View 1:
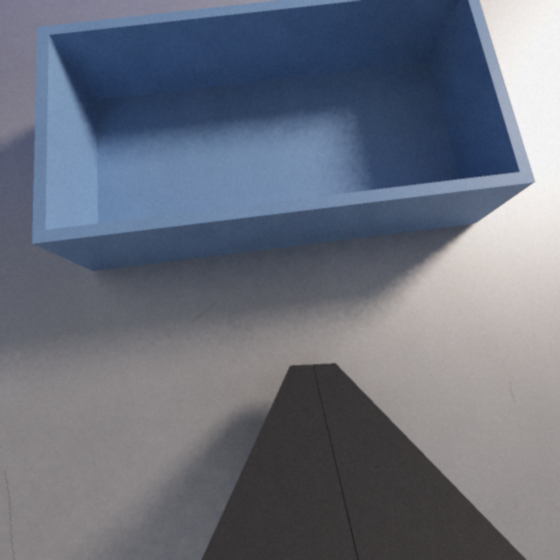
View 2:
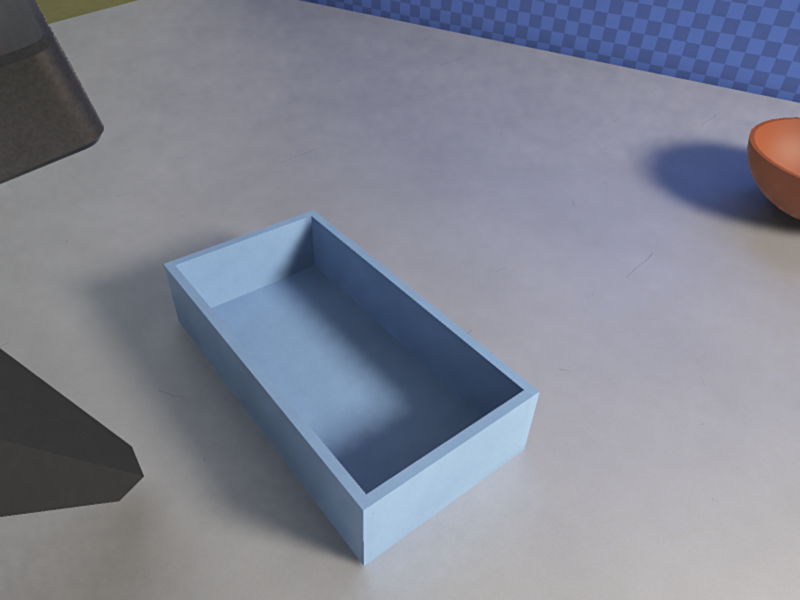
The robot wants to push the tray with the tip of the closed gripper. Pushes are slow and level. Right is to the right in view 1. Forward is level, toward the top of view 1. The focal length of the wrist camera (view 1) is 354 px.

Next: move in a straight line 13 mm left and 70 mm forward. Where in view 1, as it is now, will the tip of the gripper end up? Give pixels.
[276, 190]

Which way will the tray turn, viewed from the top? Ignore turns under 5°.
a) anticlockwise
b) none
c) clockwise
b
